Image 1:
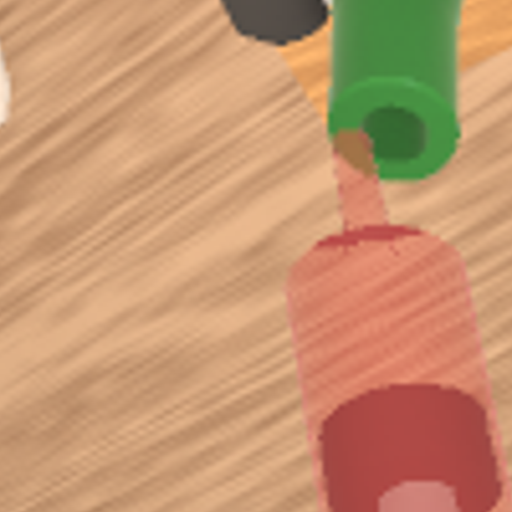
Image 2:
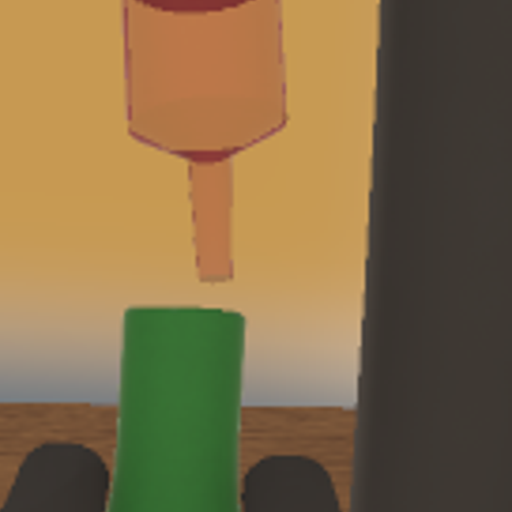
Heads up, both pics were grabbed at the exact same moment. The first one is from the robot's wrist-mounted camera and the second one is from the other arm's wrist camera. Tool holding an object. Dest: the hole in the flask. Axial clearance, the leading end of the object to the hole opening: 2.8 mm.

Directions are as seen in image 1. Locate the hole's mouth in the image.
[393, 134]
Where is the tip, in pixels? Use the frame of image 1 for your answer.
[350, 143]
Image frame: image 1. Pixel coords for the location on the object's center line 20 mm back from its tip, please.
[388, 345]
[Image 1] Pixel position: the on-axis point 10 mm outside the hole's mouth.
[392, 221]
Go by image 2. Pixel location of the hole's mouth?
[184, 311]
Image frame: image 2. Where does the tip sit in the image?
[215, 278]
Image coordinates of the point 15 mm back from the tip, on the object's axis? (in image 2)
[206, 118]
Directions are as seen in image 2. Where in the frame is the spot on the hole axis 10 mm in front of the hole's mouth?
[191, 201]
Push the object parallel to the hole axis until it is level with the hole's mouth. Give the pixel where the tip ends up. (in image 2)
[213, 310]
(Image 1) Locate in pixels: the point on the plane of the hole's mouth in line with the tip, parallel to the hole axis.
[351, 119]
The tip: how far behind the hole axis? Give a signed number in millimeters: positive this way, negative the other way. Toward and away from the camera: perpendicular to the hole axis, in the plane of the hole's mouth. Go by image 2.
-2.7
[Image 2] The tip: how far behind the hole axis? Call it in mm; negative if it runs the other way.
-2.7
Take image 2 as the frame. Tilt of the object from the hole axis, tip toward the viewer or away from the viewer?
toward
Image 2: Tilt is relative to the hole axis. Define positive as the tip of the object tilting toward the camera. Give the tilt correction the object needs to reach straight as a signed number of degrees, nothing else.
-9.6
